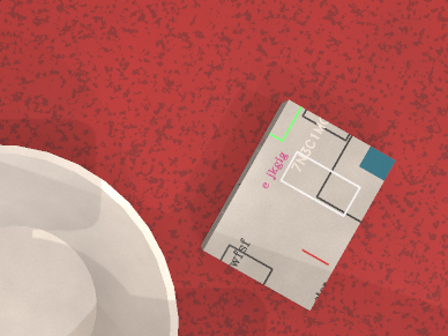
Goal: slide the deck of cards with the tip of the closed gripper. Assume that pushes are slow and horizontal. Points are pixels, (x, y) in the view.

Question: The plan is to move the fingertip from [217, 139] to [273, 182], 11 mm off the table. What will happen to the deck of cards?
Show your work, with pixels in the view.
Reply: In the view, it goes mostly right.
The center of mass is at [295, 204].
The push's line passes through the center of mass.
Pushing right, through the center of mass, slides it with almost no turn.
Answer: It slides along with almost no turn.
